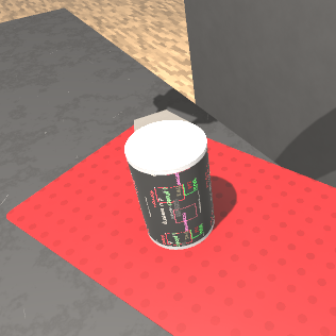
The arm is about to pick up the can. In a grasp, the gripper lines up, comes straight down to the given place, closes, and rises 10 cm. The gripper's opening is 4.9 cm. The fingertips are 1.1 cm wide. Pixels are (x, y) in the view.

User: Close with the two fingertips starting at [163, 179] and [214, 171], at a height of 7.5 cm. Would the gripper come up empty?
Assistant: Yes
